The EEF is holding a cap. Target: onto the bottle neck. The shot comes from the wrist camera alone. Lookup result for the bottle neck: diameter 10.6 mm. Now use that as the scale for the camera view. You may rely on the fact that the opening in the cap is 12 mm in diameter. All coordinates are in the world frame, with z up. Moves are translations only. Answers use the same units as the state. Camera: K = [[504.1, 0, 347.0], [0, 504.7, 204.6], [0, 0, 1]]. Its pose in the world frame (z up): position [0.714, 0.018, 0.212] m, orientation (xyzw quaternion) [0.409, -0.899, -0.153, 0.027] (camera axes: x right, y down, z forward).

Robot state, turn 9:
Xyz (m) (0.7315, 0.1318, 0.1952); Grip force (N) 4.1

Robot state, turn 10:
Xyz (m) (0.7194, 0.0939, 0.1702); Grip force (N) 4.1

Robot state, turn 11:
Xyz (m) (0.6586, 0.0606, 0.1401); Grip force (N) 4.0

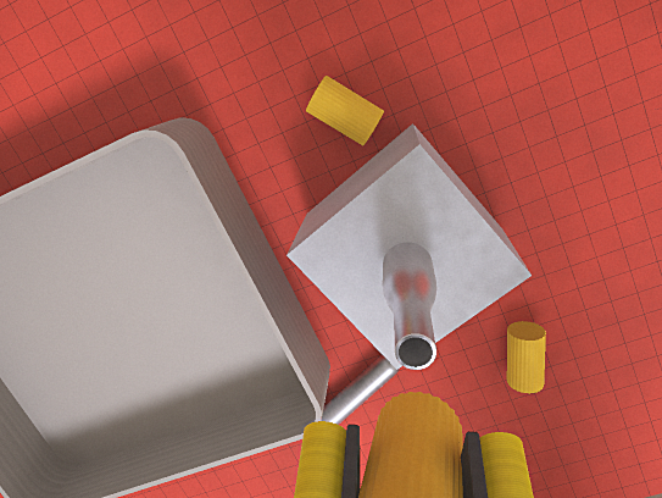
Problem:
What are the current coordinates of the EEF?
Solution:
(0.6586, 0.0606, 0.1401)
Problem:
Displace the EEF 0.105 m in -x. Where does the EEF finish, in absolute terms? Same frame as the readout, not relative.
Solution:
(0.5536, 0.0606, 0.1401)
